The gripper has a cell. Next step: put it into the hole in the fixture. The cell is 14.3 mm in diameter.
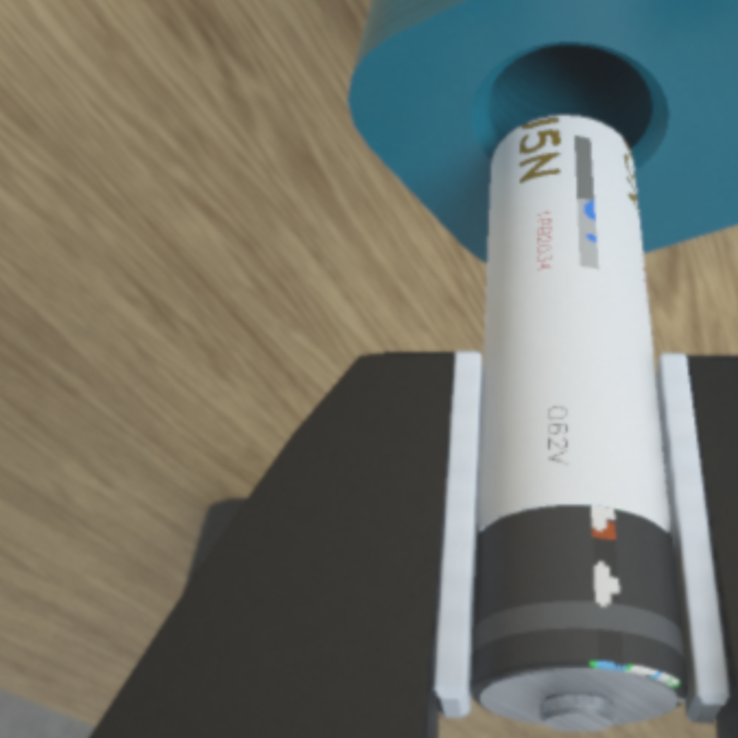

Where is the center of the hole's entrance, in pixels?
[568, 121]
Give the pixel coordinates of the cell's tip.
[561, 166]
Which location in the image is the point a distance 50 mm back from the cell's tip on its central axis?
[577, 701]
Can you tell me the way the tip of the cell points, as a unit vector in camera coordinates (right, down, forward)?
[0.03, -0.75, 0.66]
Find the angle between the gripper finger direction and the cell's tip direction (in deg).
0 degrees
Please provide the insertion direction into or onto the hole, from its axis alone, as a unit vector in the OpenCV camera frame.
[0.07, -0.76, 0.65]
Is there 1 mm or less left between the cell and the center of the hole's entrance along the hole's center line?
Yes
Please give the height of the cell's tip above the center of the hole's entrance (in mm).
0.4 mm
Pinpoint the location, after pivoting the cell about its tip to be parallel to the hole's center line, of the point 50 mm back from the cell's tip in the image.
[543, 702]
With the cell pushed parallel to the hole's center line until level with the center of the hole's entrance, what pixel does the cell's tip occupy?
[562, 163]
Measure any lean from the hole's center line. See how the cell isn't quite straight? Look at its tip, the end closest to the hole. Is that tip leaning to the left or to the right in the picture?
Left
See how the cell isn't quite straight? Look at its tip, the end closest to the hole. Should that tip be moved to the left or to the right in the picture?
Right
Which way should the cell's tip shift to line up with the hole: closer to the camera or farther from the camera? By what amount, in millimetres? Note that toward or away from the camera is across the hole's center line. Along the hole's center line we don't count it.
Closer, 5.8 mm
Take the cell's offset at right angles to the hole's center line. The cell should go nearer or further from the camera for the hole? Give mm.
Nearer, 5.8 mm.
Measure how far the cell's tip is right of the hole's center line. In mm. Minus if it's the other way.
-0.6
